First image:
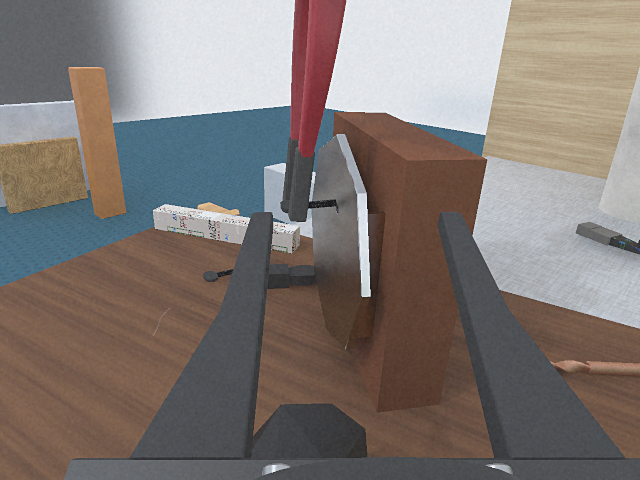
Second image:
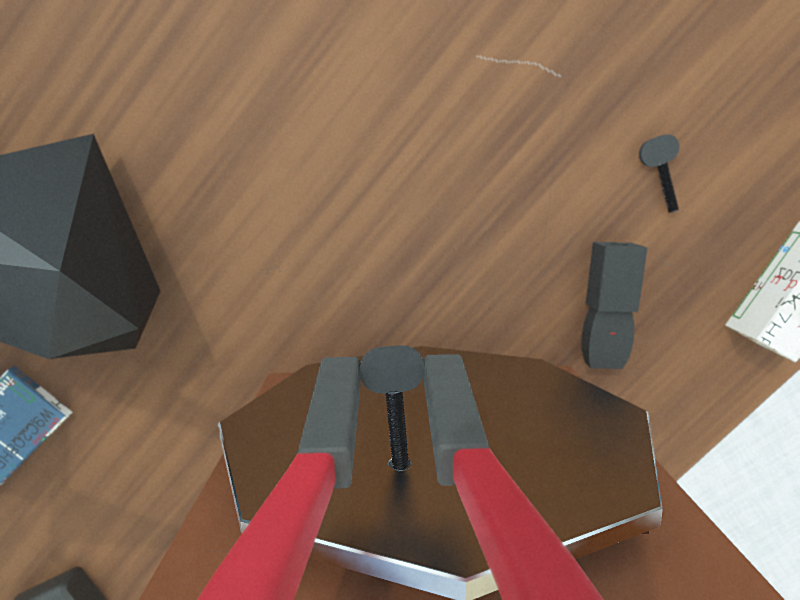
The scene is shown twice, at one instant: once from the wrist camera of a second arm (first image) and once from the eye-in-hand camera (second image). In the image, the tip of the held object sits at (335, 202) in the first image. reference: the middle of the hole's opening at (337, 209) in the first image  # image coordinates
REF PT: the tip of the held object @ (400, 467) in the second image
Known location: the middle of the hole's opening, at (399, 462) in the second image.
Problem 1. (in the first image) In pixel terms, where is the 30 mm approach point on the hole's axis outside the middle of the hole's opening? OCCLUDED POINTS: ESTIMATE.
(280, 211)
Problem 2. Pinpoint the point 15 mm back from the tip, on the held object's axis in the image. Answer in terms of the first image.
(307, 205)
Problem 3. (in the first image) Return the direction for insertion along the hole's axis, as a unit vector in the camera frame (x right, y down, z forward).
[0.98, -0.05, 0.20]
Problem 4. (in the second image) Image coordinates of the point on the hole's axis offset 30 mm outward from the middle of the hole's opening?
(397, 342)
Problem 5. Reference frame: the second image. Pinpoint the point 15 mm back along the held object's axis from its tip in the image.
(395, 406)
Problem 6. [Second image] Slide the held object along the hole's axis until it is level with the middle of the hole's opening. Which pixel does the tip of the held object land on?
(400, 470)
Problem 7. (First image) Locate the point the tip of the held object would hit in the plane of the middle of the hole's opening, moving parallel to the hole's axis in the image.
(337, 202)
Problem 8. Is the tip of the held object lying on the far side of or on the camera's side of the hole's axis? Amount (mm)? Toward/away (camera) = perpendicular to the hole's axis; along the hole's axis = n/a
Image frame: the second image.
3.4 mm to the camera's side
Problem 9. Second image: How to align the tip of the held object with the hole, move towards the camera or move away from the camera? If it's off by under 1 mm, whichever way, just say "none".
Away
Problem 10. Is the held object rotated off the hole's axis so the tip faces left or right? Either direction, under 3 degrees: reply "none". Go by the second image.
Right
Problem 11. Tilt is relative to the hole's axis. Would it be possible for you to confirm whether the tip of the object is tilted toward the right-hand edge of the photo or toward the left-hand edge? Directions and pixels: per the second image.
It is tilted toward the right-hand edge.
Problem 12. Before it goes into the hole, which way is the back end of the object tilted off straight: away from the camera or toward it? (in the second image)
The back end is tilted 1.7° away from the camera.
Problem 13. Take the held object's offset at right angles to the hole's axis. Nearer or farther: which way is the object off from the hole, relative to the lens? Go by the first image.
Nearer
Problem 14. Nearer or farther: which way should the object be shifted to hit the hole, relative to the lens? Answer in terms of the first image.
Farther
